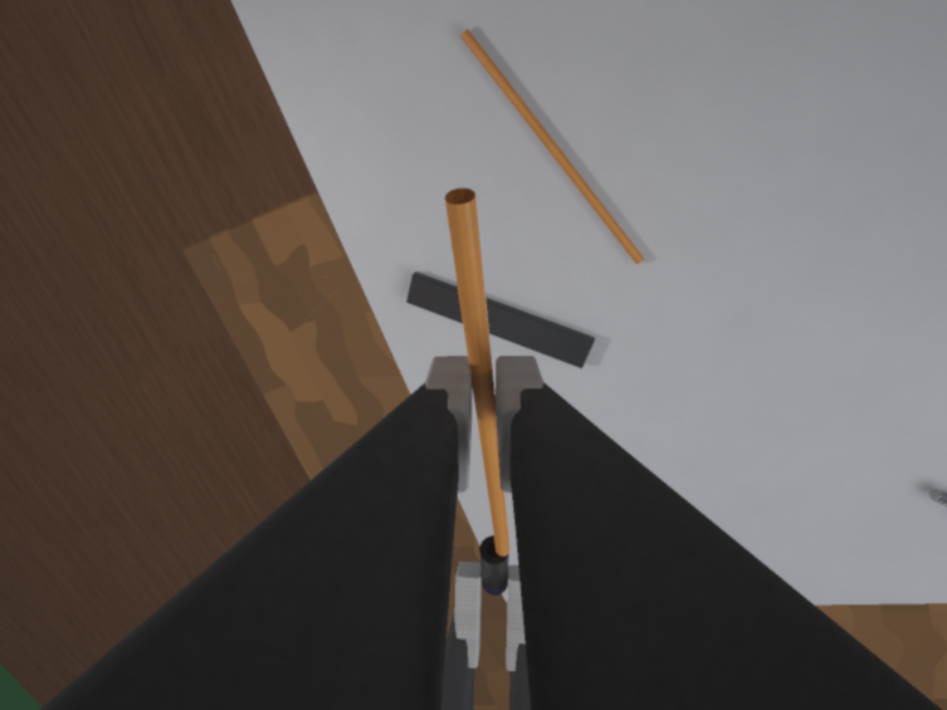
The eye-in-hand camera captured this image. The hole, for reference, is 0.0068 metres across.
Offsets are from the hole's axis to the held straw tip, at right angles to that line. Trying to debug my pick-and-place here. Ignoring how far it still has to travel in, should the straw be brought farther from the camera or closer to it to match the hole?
Farther
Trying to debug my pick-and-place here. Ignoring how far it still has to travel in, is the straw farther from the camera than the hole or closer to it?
Closer
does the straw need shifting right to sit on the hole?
no
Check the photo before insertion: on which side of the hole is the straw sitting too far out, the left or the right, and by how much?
The right, 3.7 mm
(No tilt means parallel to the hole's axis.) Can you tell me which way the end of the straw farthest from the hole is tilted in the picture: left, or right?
Left
